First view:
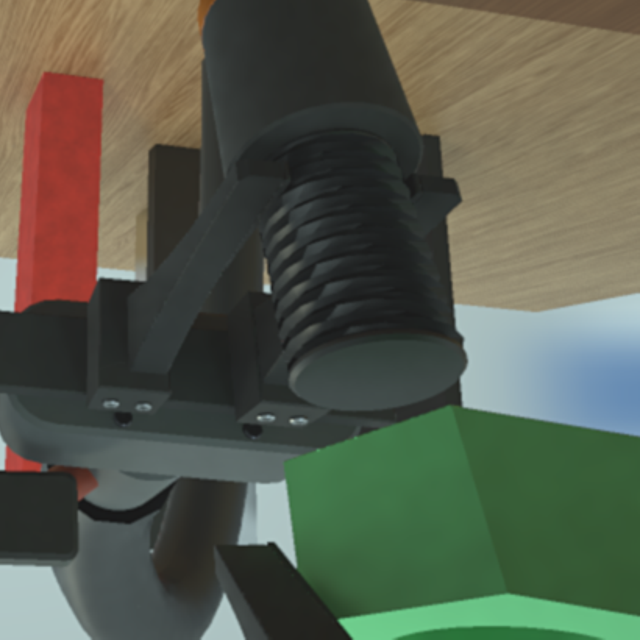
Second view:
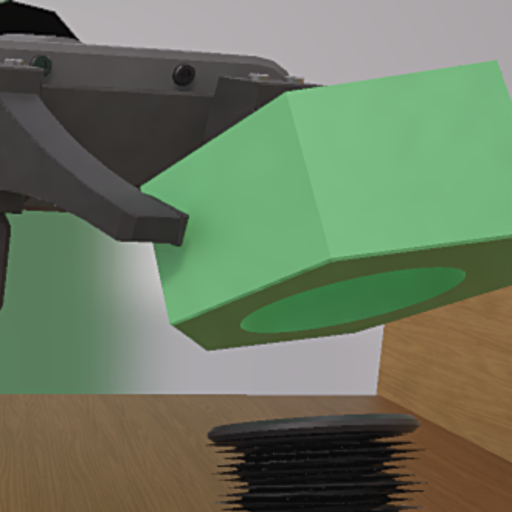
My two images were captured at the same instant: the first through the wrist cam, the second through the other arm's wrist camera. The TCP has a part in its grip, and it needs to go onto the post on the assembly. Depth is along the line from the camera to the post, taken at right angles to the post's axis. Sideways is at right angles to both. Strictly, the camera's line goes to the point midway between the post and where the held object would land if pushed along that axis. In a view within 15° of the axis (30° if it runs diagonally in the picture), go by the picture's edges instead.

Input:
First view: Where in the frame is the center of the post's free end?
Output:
[376, 378]
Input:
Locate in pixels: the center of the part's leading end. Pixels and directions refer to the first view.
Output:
[452, 488]
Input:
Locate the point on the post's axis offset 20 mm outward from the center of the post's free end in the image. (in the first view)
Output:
[414, 520]
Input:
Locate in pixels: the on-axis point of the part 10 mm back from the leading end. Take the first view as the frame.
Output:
[473, 566]
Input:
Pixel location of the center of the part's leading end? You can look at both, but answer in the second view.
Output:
[345, 303]
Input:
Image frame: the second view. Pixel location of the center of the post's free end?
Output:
[305, 422]
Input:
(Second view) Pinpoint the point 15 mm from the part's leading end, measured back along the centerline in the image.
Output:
[316, 198]
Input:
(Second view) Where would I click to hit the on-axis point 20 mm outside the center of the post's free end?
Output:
[286, 272]
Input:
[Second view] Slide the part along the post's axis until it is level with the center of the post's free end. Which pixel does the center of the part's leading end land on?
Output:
[362, 420]
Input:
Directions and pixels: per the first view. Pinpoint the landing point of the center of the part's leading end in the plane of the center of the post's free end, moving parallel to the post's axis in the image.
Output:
[420, 384]
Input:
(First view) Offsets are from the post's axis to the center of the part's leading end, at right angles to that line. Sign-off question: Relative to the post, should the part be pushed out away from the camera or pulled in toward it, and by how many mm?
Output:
In toward the camera, 4.0 mm
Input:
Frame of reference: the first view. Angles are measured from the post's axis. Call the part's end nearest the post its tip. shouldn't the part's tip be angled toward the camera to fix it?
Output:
yes
